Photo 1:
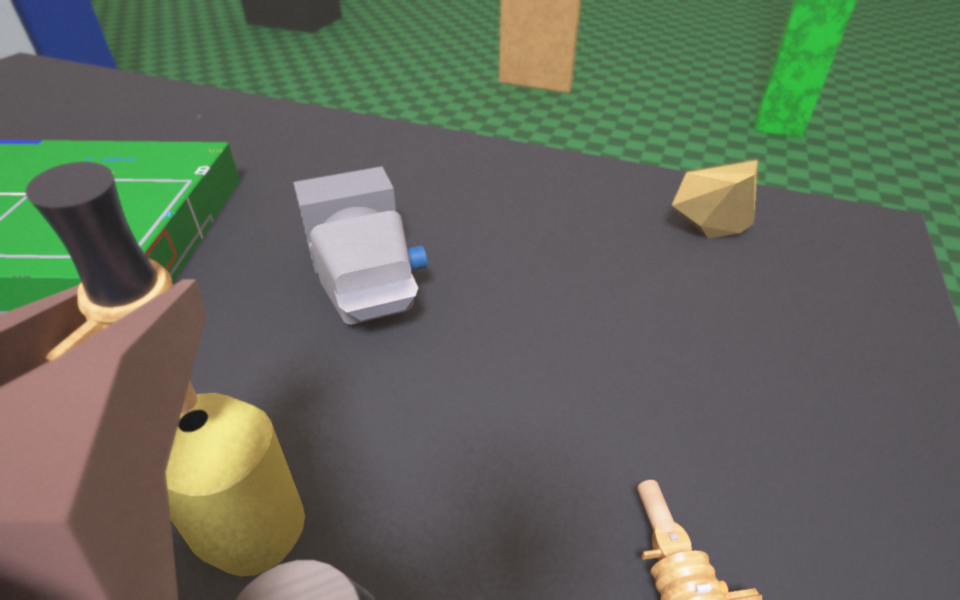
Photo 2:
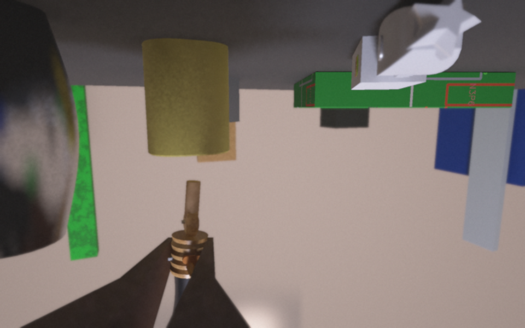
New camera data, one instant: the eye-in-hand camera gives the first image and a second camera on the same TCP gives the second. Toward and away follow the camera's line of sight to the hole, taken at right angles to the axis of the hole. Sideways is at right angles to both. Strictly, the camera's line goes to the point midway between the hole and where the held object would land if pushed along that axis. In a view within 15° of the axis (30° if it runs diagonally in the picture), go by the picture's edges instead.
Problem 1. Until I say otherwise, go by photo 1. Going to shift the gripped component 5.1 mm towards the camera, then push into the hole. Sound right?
Not yet. That move goes the wrong way. Tilt the gripped component's tail end 7° away from the camera, pivoting on its tip. Shift the gripped component 5.1 mm away from the camera. Then push it straight in.
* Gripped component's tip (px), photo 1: (183, 402)
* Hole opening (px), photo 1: (193, 420)
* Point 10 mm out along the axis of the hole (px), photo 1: (178, 392)
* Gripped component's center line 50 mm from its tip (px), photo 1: (88, 218)
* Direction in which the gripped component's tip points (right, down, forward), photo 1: [-0.08, 0.69, 0.72]
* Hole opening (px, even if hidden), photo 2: (202, 150)
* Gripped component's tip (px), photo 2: (193, 181)
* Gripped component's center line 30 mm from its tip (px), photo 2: (188, 256)
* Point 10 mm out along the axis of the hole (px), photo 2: (203, 174)
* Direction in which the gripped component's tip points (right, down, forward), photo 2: [0.08, -1.00, -0.06]
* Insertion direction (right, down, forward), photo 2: [0.00, -0.99, -0.15]
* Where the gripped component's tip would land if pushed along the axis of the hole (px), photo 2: (192, 151)
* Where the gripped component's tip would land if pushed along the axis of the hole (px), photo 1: (201, 435)
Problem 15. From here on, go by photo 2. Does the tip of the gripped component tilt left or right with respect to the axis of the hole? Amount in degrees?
Right, 5°
